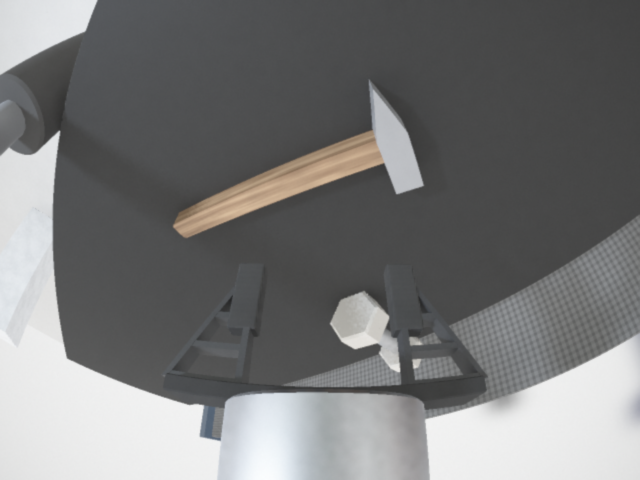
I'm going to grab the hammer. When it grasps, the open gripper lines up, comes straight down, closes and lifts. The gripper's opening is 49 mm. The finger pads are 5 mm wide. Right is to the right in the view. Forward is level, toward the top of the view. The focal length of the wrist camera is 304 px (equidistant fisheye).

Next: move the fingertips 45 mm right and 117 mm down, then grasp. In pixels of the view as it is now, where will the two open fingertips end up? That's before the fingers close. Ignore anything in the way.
(355, 133) and (422, 137)

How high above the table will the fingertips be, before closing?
13 mm

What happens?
It's held firmly, and lifts cleanly.

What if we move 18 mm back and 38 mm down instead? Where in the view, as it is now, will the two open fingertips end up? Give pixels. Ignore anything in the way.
(280, 233) and (370, 234)

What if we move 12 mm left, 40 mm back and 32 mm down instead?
(262, 265) and (346, 266)

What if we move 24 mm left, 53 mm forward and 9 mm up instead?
(165, 181) and (331, 176)

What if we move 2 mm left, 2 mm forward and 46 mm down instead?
(275, 194) and (370, 194)
